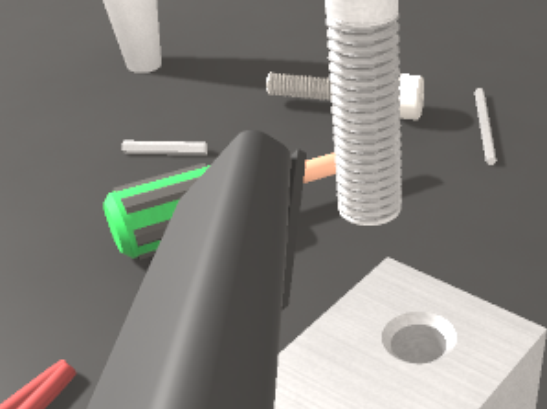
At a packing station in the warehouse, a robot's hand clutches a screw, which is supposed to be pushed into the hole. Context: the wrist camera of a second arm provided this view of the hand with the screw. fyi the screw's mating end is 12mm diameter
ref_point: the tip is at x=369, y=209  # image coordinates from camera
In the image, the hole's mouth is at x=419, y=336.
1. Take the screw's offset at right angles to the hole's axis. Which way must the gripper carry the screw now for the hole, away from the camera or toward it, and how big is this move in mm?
Away from the camera, 3.2 mm.
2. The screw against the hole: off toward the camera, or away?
toward the camera
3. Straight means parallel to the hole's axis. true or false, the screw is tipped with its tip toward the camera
true
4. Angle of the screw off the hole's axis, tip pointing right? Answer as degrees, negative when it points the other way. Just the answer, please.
0
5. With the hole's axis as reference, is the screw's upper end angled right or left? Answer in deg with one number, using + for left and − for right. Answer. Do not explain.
0
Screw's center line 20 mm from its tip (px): x=366, y=110
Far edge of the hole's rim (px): x=418, y=317
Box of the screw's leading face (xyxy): [339, 193, 400, 226]
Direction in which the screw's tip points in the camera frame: [-0.02, 0.75, 0.66]
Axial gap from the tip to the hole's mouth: 36.4 mm
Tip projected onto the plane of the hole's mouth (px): x=375, y=348
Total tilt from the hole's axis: 4°
